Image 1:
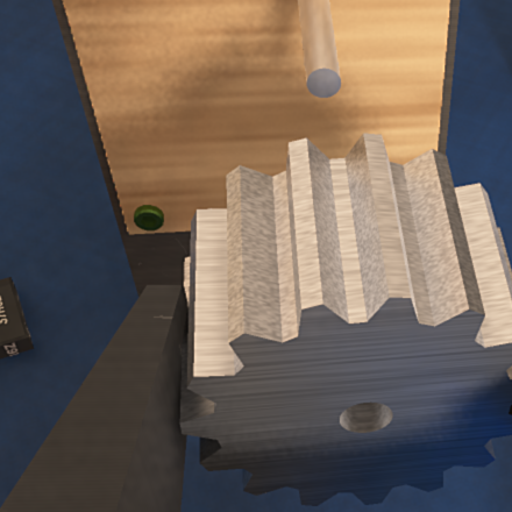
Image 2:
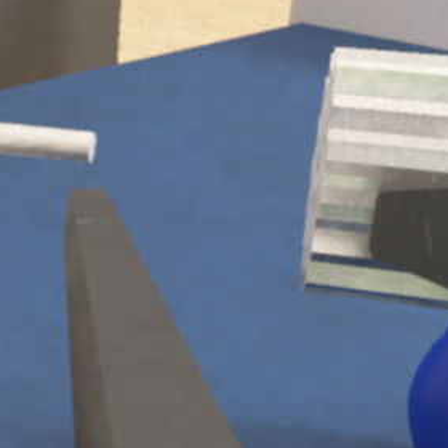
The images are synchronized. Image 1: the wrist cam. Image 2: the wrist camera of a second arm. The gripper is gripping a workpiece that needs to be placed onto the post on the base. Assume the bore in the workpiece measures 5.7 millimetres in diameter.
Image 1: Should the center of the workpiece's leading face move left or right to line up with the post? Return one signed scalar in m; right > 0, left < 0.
0.0000
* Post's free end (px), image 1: [323, 83]
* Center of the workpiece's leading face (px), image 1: [346, 260]
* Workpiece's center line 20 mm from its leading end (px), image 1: [363, 392]
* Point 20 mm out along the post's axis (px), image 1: [335, 172]
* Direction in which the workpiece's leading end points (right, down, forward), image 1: [-0.15, -0.78, 0.61]
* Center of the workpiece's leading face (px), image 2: [317, 171]
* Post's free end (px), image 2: [91, 147]
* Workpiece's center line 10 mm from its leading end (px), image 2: [383, 177]
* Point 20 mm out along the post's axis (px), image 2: [213, 160]
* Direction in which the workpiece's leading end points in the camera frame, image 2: [-0.97, -0.13, 0.21]
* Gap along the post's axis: 0.0363 m
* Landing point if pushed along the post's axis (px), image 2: [91, 147]
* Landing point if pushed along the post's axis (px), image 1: [324, 82]
